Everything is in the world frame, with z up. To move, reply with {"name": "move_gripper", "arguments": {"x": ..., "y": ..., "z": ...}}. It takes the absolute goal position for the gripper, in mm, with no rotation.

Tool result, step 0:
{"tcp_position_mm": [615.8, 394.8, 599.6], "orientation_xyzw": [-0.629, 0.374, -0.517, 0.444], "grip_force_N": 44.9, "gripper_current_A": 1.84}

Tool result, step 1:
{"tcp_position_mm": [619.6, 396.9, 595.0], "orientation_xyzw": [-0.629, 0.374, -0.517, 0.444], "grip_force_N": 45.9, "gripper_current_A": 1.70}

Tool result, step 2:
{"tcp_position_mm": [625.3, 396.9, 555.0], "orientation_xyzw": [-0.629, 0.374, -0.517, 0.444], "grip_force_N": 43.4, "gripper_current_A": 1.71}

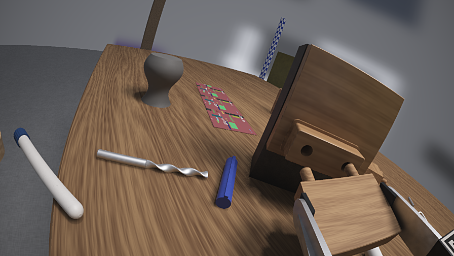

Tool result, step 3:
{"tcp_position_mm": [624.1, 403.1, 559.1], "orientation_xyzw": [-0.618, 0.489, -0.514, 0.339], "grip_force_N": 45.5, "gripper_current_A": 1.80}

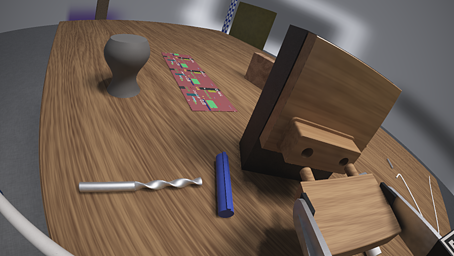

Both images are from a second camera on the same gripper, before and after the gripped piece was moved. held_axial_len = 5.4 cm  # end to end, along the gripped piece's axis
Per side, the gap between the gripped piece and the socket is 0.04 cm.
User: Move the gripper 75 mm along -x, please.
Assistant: {"name": "move_gripper", "arguments": {"x": 549.1, "y": 403.1, "z": 559.1}}
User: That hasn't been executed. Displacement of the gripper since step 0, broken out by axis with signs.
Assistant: [8.3, 8.3, -40.5]
